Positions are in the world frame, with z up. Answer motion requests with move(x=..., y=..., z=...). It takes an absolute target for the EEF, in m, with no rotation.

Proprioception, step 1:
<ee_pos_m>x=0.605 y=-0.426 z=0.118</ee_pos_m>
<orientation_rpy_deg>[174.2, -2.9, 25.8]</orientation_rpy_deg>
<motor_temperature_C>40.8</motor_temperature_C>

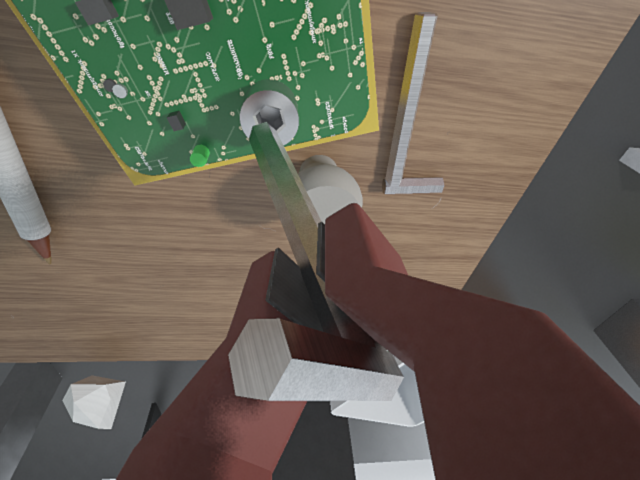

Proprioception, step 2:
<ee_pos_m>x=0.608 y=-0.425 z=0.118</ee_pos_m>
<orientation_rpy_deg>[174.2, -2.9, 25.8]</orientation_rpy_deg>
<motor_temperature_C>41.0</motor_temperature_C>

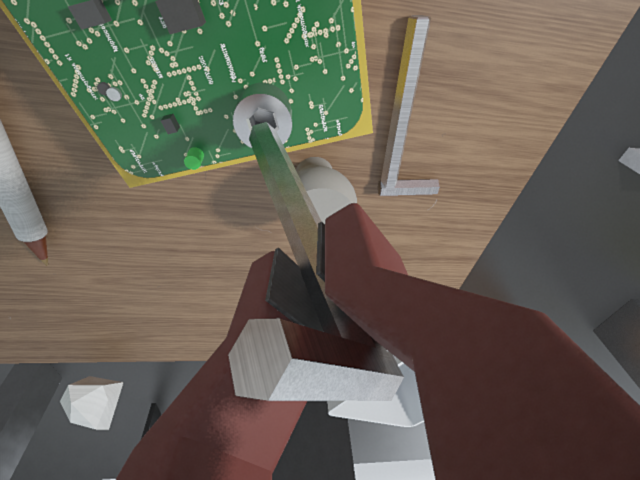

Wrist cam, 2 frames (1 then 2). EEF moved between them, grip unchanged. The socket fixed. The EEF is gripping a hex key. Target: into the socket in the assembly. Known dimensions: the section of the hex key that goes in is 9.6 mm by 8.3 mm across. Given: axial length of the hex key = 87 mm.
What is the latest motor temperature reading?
41.0 C
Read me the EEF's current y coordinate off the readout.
-0.425 m
